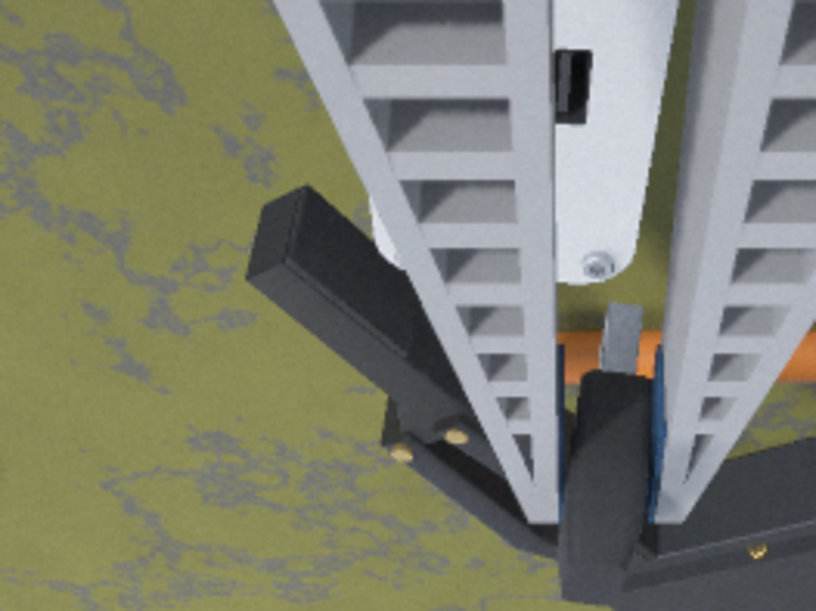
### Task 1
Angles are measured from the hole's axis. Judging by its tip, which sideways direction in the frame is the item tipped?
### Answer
Right
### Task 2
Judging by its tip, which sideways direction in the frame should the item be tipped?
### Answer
Left
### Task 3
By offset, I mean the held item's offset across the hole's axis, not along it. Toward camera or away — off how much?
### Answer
17 mm away from the camera.
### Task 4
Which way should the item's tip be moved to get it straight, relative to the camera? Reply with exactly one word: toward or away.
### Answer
away
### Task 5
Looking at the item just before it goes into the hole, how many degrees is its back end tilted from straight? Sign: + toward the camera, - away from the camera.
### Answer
-1.8°
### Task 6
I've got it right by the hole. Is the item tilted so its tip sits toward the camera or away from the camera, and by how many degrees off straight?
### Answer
Tip toward the camera, 1.8°
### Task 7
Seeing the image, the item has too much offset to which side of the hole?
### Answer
The right
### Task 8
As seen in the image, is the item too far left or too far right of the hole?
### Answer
Too far right
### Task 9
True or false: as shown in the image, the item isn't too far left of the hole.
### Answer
True
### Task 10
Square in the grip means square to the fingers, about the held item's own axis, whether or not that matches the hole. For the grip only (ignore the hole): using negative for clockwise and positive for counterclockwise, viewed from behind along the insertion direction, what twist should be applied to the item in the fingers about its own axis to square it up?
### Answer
4.4°
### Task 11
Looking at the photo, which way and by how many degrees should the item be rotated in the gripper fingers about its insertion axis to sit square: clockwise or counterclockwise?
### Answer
counterclockwise, 4.4°
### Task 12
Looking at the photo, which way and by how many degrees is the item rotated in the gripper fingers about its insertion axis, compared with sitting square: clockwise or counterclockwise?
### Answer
clockwise, 4.4°
